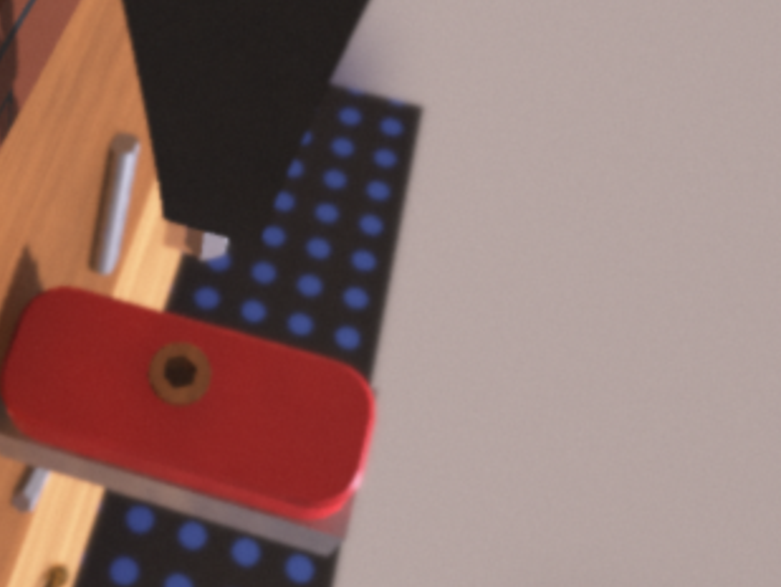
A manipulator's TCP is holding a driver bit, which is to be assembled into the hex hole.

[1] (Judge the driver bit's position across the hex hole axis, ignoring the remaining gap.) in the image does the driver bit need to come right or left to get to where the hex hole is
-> left
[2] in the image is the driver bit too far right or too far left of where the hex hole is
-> too far right
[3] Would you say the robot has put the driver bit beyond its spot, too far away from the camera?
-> Yes
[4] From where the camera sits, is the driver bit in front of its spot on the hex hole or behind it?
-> behind
